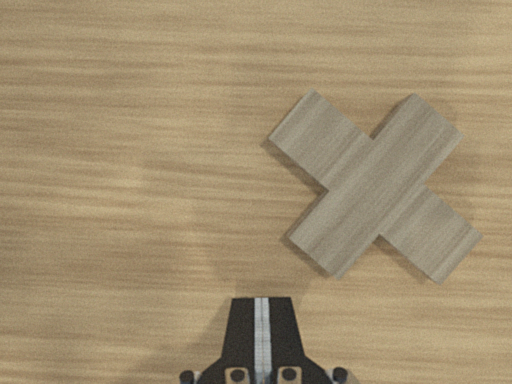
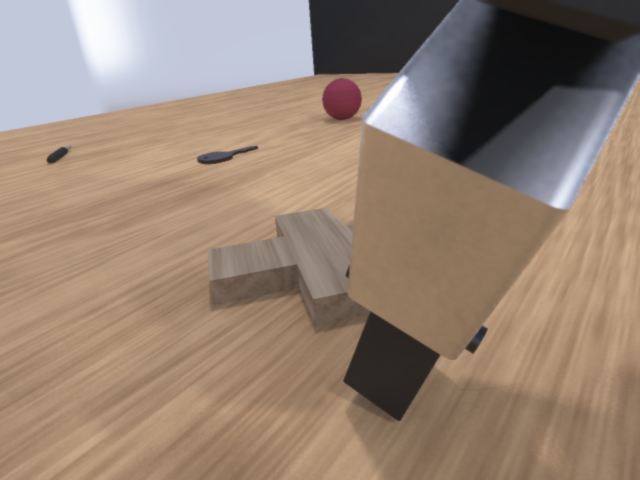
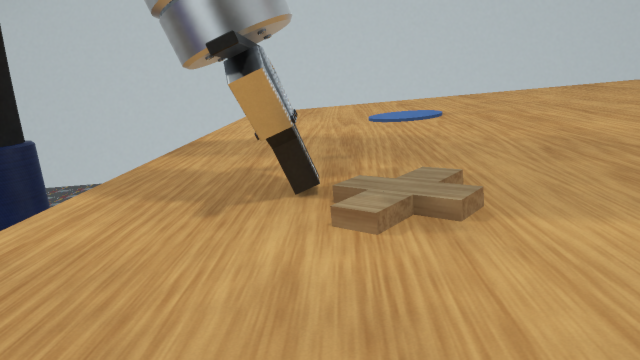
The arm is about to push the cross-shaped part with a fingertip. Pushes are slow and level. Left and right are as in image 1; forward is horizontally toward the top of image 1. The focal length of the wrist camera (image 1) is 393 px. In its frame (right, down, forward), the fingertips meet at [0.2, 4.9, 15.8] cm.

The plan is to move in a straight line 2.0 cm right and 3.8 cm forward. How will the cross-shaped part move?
It slides, and turns clockwise by about 10° (seen from above).
